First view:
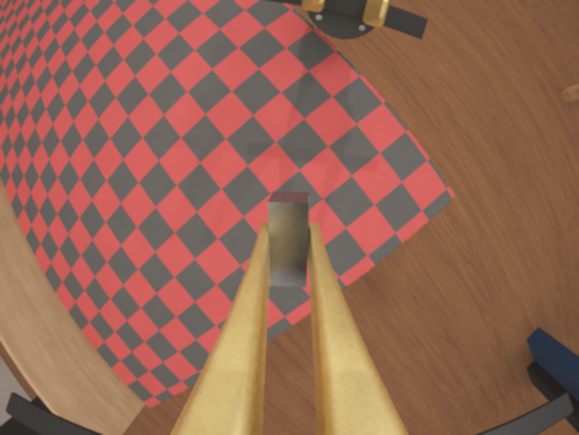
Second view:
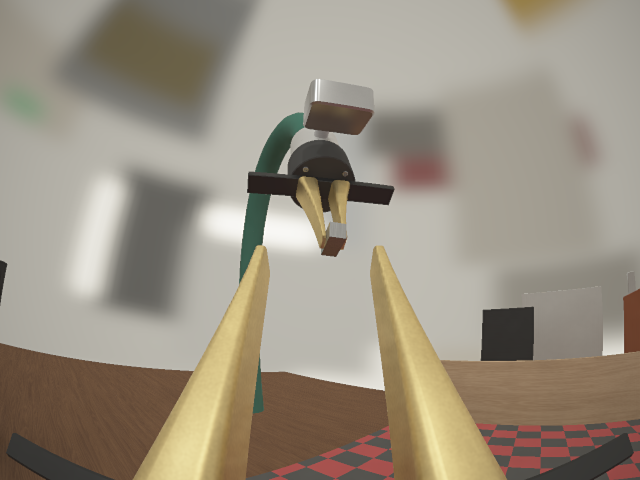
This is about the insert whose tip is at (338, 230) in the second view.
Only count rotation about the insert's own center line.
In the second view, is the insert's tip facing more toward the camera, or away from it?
toward
